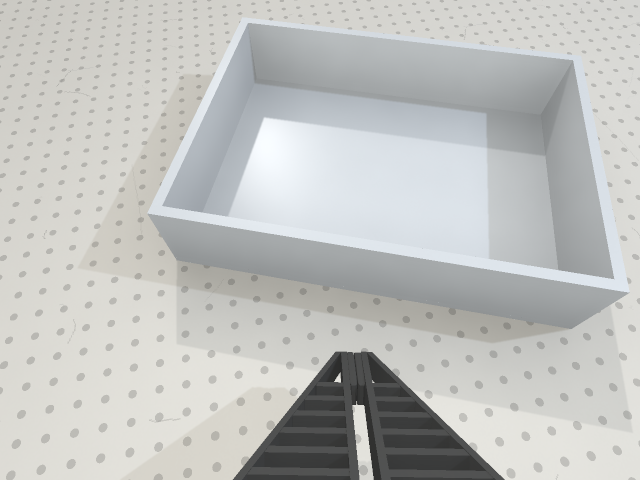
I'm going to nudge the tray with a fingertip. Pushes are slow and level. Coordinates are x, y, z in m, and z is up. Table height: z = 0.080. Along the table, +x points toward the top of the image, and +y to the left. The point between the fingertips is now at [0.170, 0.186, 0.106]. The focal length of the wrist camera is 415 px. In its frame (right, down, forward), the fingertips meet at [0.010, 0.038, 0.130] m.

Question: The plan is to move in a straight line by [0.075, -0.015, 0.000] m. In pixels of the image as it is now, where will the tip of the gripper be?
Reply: [383, 173]

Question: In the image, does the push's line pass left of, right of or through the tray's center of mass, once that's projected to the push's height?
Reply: Through it

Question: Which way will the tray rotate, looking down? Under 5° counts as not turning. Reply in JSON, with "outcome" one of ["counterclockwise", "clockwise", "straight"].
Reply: {"outcome": "straight"}

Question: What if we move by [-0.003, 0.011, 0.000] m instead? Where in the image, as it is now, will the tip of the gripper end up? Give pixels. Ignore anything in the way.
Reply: [318, 371]
